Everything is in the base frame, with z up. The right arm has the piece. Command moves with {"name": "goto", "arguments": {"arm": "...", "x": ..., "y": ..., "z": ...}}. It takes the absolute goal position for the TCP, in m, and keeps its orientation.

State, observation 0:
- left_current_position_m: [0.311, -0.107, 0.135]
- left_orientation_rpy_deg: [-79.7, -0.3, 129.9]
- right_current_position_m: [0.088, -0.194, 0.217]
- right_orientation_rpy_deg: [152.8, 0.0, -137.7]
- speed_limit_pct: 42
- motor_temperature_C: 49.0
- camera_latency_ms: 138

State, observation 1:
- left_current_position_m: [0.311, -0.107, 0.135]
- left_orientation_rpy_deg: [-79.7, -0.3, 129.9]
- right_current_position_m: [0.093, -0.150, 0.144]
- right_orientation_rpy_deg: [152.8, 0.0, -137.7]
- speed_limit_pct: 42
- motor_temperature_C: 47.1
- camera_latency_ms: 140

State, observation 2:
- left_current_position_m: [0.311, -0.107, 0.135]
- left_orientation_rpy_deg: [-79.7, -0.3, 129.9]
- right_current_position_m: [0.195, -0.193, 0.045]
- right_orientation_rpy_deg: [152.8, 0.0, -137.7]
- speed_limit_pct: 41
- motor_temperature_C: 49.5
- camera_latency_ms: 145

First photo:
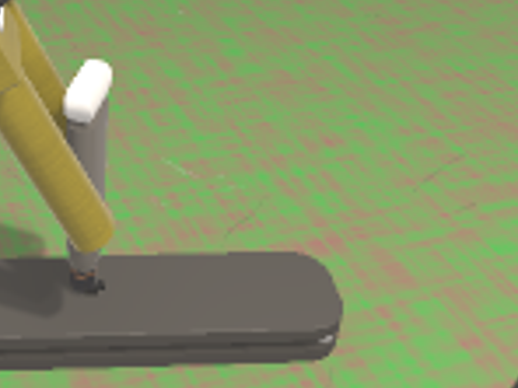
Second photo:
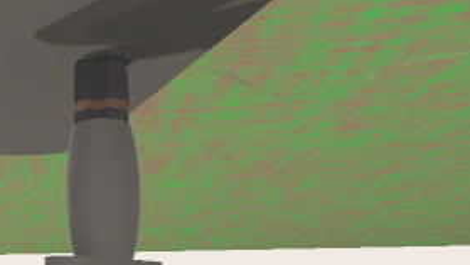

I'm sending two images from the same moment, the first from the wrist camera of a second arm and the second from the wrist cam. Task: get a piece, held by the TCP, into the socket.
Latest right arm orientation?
[152.8, 0.0, -137.7]
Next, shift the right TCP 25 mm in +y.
{"name": "goto", "arguments": {"arm": "right", "x": 0.195, "y": -0.168, "z": 0.045}}
